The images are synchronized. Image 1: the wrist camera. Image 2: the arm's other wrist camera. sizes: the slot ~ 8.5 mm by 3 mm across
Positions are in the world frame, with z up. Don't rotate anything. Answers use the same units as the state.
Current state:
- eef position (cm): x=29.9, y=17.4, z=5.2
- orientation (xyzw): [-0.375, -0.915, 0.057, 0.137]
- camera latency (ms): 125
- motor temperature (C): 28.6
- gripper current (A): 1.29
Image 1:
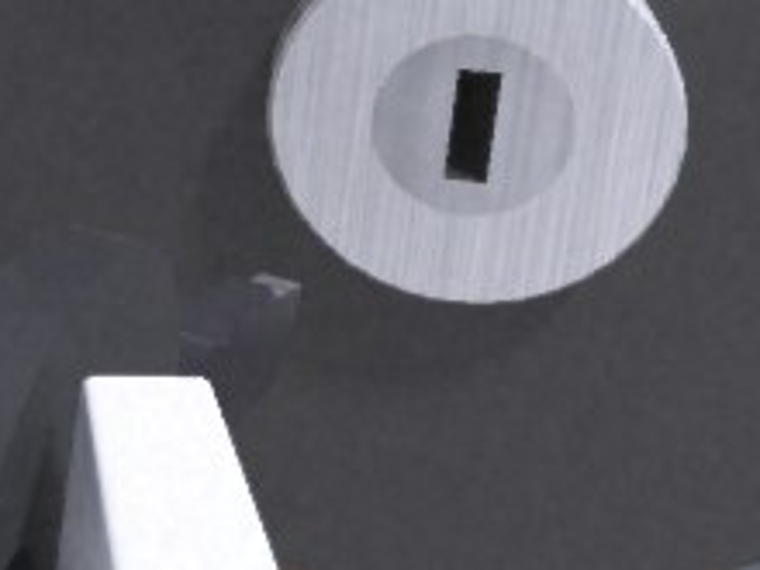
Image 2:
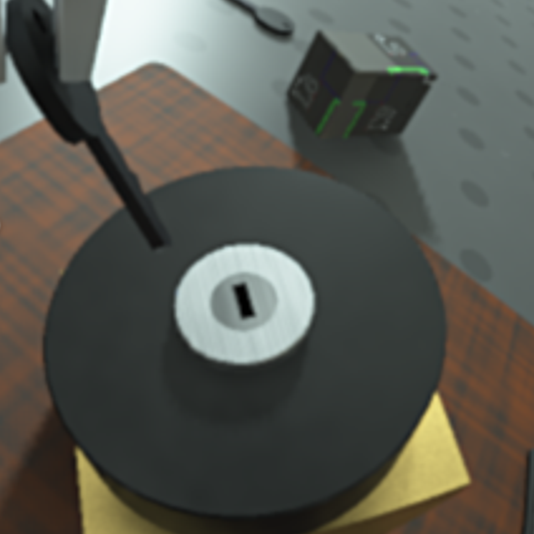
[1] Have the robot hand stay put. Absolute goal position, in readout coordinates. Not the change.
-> x=29.9, y=17.4, z=5.2
